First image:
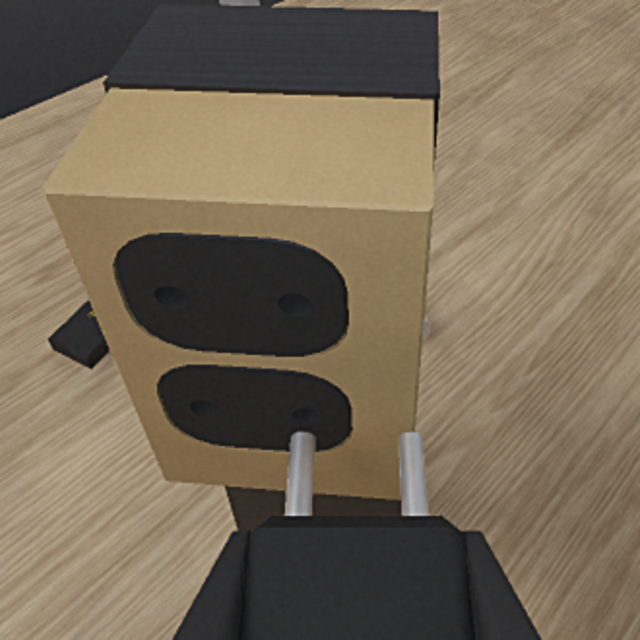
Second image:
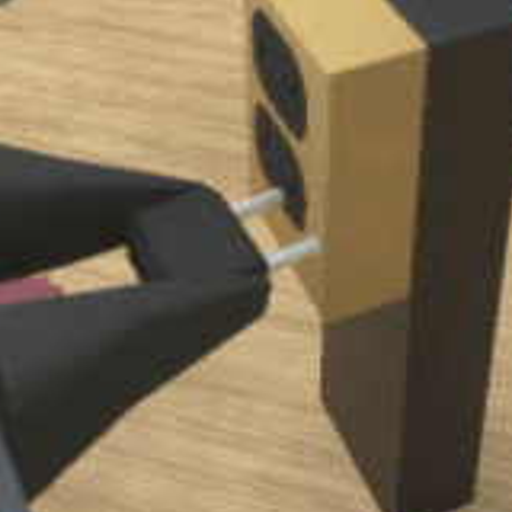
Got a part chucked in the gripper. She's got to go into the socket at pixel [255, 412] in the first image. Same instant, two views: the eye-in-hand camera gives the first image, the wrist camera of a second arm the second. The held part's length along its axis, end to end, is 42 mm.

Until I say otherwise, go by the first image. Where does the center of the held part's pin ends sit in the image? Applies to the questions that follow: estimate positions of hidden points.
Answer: (356, 435)

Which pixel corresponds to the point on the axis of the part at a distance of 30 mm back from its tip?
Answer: (356, 634)

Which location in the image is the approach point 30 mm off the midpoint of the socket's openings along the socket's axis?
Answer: (214, 599)

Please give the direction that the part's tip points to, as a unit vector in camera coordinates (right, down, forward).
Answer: [0.00, -0.64, 0.77]

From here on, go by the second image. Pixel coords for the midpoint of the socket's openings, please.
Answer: (279, 166)

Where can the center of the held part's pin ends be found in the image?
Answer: (299, 219)

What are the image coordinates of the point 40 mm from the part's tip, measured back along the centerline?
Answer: (155, 276)

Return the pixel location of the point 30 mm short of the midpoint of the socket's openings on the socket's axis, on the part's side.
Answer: (172, 198)

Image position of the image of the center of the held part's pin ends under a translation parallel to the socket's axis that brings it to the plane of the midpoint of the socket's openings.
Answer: (308, 216)

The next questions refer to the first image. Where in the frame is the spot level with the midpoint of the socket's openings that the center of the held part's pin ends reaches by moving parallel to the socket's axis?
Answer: (357, 423)

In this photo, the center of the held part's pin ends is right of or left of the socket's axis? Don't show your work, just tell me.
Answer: right

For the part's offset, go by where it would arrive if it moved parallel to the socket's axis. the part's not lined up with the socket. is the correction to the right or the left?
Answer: to the left

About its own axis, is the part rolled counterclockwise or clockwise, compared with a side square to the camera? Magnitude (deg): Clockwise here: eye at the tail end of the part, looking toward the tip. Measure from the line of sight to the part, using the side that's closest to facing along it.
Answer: 0.0°

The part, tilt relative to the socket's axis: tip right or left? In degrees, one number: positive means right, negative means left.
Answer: -4.8

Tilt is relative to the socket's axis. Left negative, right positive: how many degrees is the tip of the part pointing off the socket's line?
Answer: -4.8°

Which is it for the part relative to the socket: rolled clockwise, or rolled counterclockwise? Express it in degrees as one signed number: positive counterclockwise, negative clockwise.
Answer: -0.8
